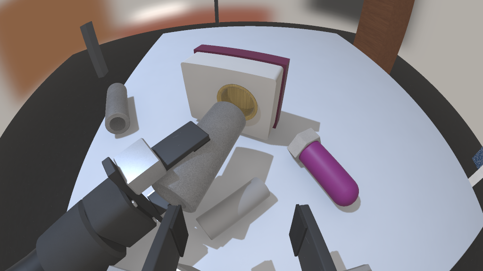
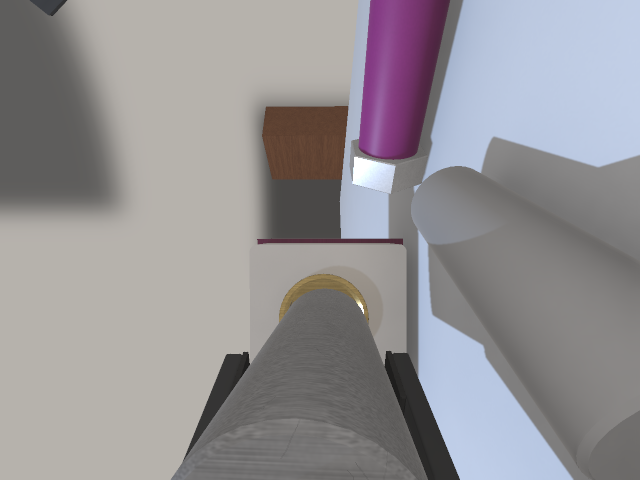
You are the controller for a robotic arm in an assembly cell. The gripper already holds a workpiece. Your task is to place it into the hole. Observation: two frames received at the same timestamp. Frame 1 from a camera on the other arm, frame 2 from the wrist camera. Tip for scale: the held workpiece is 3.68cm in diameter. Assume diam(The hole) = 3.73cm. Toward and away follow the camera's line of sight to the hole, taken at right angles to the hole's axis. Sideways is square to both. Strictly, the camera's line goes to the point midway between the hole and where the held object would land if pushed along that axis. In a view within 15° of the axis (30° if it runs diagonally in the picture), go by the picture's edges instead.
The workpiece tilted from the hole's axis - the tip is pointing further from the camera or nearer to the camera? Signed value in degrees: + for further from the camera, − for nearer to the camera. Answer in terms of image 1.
3
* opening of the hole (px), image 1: (236, 103)
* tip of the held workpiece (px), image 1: (227, 117)
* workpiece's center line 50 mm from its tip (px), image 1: (201, 155)
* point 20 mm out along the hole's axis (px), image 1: (227, 115)
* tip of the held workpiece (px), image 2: (325, 331)
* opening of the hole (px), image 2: (323, 319)
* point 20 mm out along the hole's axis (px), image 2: (324, 332)
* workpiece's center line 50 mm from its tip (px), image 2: (317, 391)
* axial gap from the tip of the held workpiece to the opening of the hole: 22 mm
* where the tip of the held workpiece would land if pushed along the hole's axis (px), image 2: (324, 316)
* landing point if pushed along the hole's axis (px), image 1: (237, 104)
